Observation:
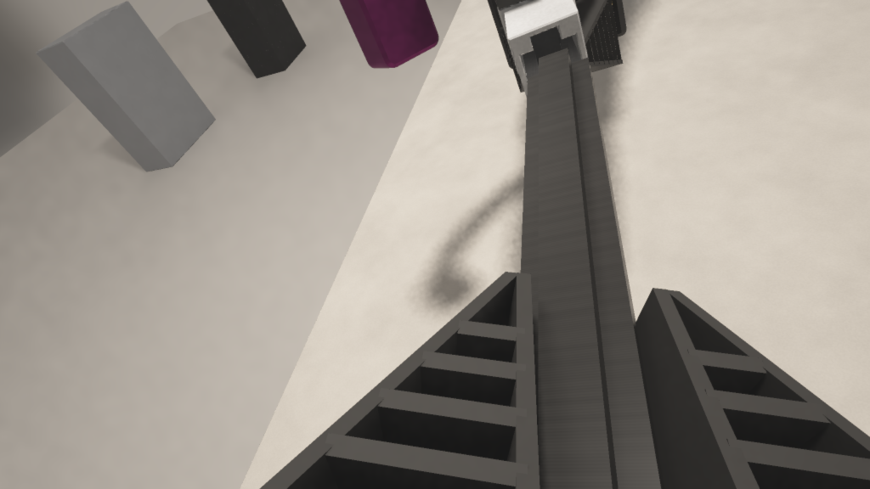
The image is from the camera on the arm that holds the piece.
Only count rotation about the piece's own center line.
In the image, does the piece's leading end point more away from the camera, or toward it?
Away

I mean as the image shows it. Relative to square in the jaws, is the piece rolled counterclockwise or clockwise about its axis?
Counterclockwise

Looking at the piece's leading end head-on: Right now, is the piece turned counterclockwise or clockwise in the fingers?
Clockwise

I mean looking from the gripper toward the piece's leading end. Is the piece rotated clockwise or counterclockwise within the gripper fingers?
Counterclockwise
